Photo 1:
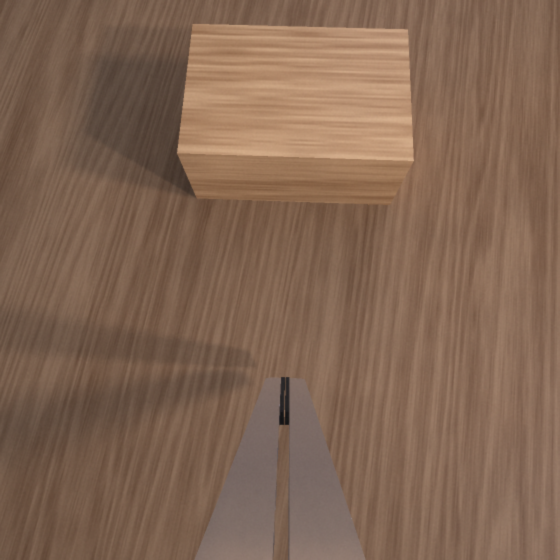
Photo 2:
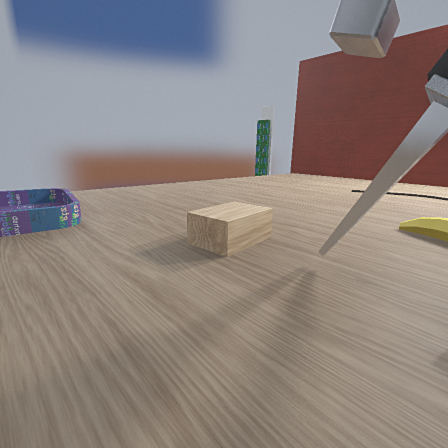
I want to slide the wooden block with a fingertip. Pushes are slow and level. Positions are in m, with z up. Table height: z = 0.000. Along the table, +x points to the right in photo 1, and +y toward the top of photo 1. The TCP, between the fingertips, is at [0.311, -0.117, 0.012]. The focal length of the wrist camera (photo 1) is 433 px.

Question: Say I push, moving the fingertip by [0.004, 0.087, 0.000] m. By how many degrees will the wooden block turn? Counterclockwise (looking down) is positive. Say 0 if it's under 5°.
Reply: 0

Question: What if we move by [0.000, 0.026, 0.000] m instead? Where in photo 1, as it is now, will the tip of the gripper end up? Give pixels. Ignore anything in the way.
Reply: [284, 304]

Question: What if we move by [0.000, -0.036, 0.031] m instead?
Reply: [285, 534]
